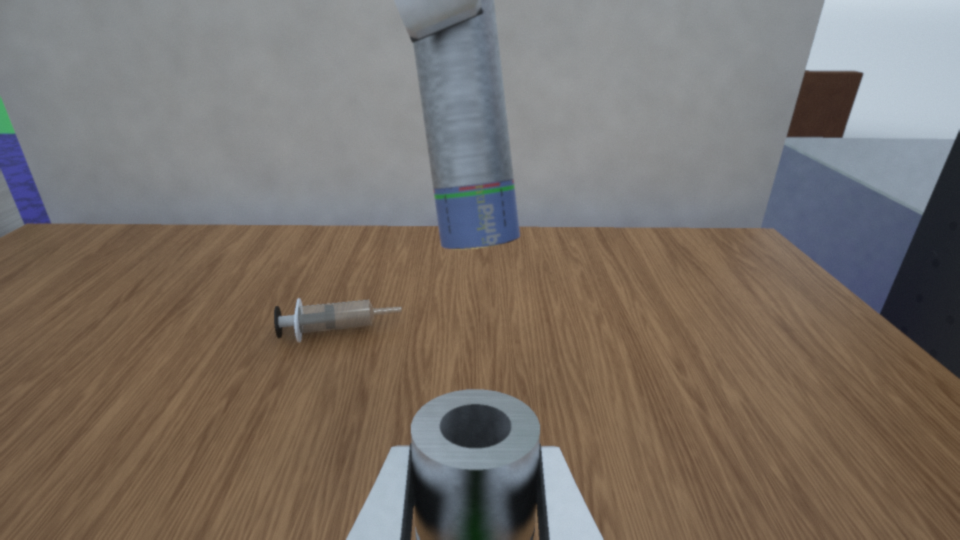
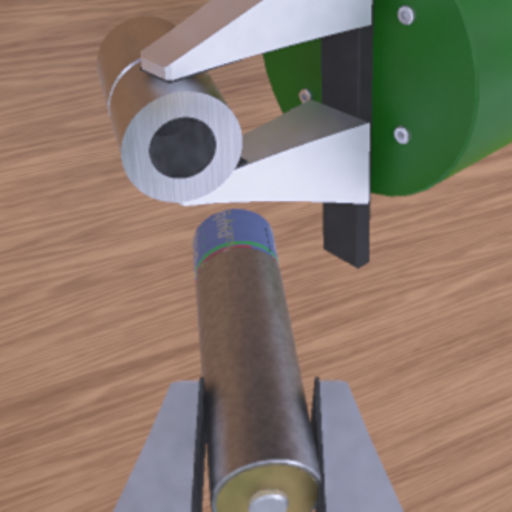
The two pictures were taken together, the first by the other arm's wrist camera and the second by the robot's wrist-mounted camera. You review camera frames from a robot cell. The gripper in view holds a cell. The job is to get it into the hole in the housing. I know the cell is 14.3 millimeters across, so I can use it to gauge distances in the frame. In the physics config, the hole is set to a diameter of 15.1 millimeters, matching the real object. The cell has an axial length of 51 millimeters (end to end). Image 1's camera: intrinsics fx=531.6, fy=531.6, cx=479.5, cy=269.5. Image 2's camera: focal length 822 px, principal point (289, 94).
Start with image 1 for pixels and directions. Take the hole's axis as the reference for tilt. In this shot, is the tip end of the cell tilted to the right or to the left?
It's tilted to the right.
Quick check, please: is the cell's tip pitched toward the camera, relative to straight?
Yes
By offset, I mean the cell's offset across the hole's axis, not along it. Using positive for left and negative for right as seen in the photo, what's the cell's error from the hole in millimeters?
-0.8 mm
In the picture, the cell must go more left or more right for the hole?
More left
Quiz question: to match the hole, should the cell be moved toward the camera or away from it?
Away from it
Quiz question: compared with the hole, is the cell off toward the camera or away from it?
Toward it
